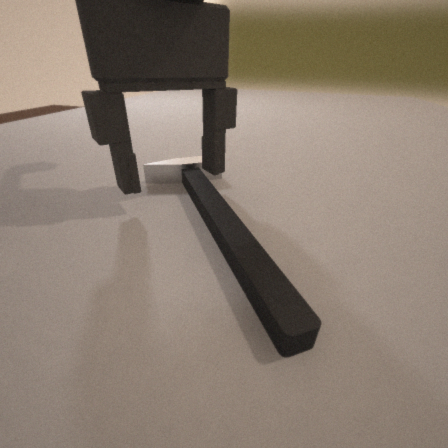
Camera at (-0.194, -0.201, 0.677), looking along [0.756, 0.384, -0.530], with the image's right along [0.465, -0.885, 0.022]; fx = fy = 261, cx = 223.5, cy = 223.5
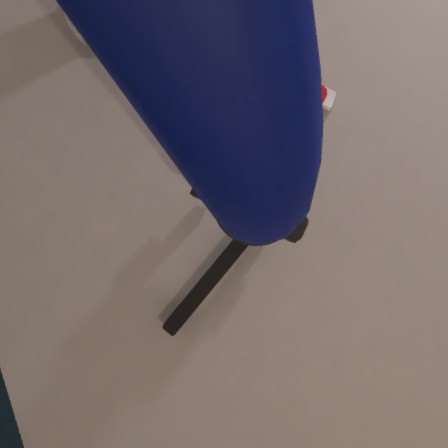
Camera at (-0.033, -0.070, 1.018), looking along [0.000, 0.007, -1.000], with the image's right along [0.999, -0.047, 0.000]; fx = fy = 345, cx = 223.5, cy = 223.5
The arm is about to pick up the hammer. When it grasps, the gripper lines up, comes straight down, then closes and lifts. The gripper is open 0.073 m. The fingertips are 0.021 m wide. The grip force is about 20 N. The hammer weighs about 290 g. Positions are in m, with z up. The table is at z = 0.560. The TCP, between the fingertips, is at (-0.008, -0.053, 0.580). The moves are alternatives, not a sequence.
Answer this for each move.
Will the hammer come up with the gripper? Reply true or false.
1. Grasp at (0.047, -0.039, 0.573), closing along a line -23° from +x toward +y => false
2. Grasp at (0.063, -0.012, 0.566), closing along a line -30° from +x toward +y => false
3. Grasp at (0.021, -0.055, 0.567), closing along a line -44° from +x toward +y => true
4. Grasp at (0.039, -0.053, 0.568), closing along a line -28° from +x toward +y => true
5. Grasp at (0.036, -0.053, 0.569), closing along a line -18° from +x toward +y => true
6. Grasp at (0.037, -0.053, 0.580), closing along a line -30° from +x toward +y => false
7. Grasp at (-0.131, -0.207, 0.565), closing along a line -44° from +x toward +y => false
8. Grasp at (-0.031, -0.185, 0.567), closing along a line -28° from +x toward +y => false
